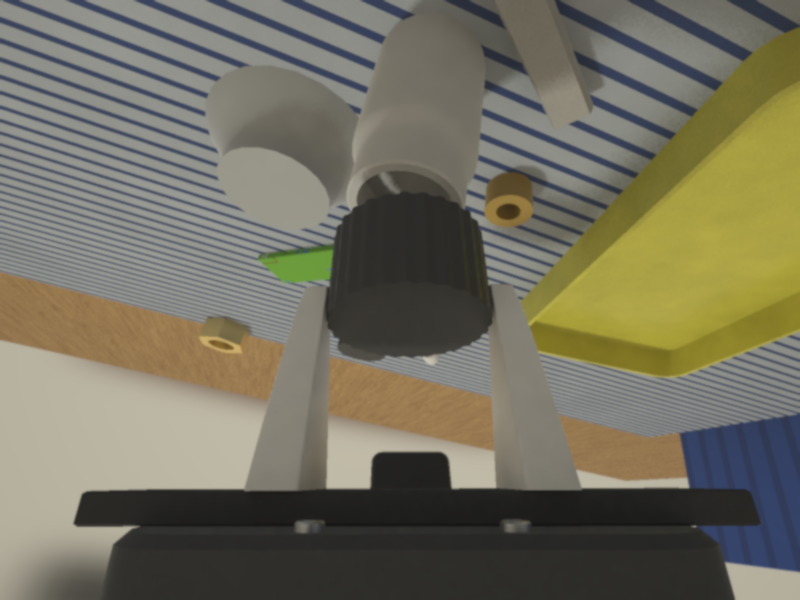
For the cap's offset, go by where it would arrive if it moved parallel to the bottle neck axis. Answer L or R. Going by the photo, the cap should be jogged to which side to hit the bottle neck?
L

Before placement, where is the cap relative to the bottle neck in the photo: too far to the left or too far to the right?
It's too far to the right.

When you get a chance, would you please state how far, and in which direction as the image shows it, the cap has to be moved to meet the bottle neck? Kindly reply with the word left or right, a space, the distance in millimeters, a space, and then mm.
left 2.8 mm

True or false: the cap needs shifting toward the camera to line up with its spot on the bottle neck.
True

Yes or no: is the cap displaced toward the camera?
No

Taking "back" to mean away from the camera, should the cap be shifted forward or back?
forward

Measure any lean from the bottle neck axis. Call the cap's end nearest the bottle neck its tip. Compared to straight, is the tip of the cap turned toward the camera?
No

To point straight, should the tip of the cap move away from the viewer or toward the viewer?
toward

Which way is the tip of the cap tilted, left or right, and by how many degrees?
Left, 8 degrees

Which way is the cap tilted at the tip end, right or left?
Left

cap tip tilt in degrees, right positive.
-8
